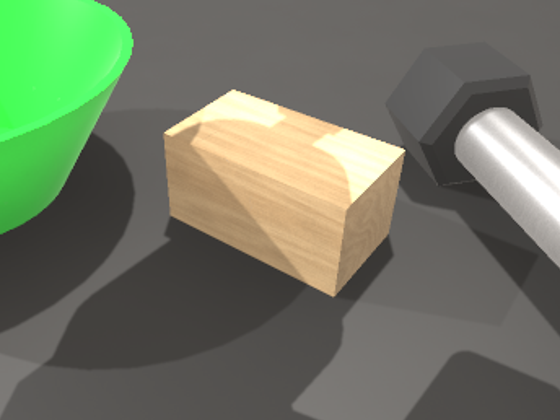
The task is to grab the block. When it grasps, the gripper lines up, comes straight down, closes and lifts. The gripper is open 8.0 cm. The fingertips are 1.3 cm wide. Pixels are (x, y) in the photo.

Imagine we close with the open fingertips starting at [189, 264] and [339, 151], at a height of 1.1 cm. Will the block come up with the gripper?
Yes.
